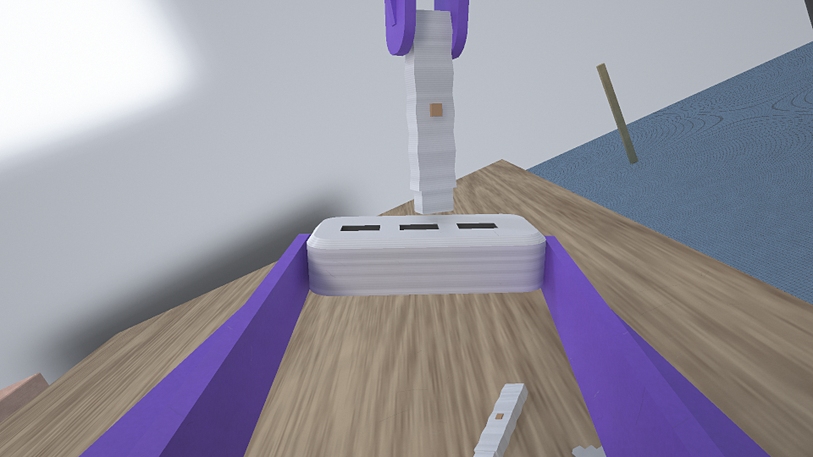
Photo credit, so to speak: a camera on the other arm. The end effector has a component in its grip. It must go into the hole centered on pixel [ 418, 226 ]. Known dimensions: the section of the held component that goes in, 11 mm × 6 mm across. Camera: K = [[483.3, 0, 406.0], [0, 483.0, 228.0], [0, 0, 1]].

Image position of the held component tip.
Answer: x=434, y=211

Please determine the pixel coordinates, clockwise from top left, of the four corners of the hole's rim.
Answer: x=400, y=224, x=436, y=224, x=438, y=229, x=400, y=229

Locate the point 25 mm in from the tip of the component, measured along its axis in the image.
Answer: x=431, y=132

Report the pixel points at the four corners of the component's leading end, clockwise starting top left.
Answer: x=415, y=212, x=444, y=208, x=452, y=210, x=423, y=214

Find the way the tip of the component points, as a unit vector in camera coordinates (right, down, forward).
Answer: [0.05, 0.98, 0.21]

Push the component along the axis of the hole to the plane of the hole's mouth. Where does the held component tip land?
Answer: x=434, y=218

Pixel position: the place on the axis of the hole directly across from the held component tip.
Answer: x=418, y=219

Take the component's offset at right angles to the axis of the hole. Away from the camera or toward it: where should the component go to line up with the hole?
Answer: Toward it

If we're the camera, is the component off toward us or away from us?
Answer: away from us

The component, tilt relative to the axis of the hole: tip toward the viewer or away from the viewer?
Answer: toward

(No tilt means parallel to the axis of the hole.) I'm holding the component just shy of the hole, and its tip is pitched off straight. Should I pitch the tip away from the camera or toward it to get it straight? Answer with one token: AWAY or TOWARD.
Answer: AWAY

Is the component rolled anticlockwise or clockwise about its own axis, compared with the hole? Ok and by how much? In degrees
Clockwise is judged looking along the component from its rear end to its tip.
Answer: 23° anticlockwise

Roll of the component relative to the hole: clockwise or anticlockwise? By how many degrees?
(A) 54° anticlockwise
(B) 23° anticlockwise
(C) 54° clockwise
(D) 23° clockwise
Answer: B

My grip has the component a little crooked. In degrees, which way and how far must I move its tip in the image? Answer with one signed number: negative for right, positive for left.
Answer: 2°

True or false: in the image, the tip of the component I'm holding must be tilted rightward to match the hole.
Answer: False

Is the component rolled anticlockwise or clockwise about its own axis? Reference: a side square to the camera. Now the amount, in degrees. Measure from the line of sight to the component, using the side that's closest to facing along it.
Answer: 27° anticlockwise

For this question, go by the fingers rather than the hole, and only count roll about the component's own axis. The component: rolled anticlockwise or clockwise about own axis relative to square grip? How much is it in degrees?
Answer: 2° anticlockwise
